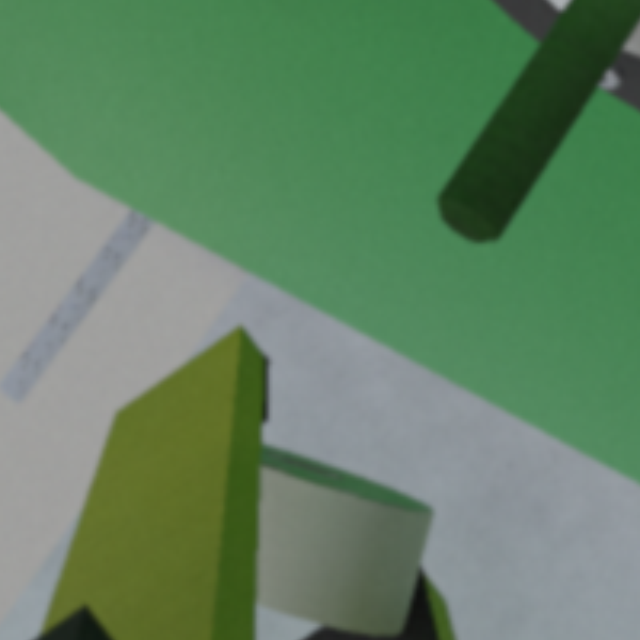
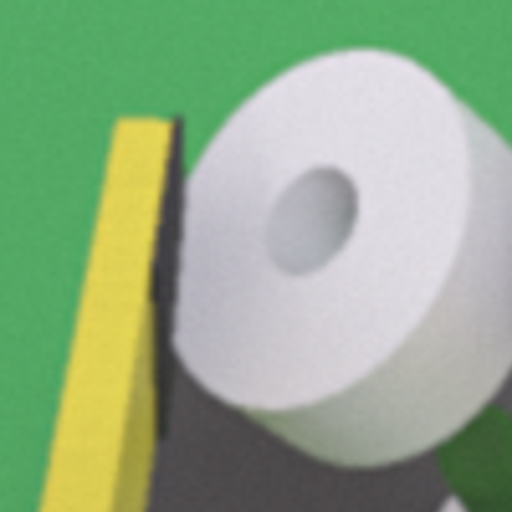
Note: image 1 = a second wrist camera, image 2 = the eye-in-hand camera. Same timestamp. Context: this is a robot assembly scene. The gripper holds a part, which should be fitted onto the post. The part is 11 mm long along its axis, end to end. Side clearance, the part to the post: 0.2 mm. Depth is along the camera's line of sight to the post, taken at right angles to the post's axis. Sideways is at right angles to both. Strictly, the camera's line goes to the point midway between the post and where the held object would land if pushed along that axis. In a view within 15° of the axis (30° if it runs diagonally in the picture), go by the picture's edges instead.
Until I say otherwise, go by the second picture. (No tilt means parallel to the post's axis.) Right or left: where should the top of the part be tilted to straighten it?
right

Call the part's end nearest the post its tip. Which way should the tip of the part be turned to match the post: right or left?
Left

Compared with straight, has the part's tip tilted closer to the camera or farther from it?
Closer to the camera.

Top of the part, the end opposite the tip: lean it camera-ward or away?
Camera-ward
